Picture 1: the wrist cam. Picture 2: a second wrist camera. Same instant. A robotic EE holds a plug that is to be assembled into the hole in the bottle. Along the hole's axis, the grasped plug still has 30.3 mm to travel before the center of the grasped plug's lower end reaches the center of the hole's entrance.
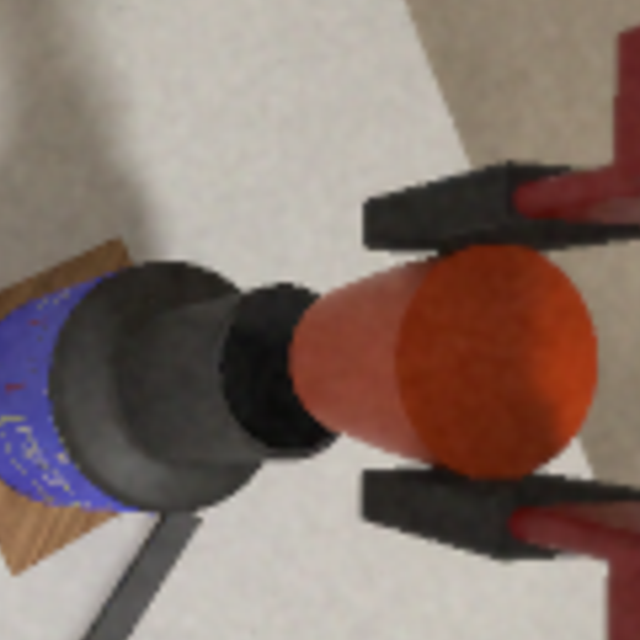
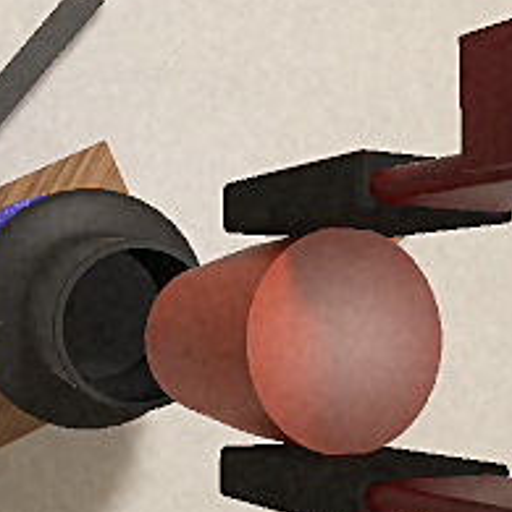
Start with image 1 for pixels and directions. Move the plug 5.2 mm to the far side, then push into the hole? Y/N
No. Tilt the plug's rear end 4° toward the top of the picture and 9° to the far side, pivoting on its leading end. Then make that move, and guide it straight in.
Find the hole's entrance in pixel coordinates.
[290, 371]
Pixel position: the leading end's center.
[360, 359]
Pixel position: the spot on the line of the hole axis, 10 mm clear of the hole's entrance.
[319, 367]
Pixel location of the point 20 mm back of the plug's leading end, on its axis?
[421, 360]
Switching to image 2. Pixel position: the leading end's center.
[214, 339]
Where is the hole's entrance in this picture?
[139, 325]
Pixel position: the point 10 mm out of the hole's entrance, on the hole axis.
[152, 329]
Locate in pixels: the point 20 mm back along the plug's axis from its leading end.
[273, 340]
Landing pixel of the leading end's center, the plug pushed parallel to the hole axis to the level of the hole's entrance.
[166, 325]
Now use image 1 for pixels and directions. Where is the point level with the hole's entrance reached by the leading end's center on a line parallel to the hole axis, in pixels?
[265, 372]
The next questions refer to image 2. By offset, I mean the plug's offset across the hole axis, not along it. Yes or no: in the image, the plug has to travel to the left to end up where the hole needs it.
Yes
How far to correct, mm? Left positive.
5.2 mm
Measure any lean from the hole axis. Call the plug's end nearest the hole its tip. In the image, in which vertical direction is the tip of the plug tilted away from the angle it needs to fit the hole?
Down
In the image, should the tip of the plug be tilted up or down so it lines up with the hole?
up
